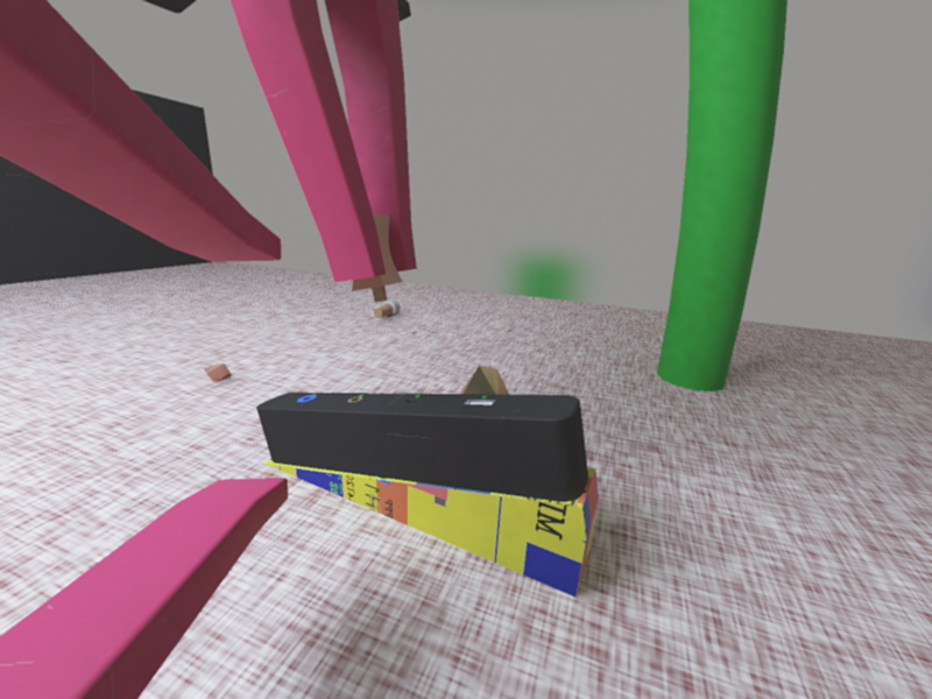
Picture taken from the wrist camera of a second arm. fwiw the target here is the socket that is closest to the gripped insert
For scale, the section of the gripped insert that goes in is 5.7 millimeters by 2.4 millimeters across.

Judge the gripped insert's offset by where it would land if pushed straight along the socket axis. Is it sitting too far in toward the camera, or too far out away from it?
Too far out away from it

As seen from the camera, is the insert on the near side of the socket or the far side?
far

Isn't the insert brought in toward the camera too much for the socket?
No

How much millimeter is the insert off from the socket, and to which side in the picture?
4.2 mm to the left

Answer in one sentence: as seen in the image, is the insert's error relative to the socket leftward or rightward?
Its error is leftward.
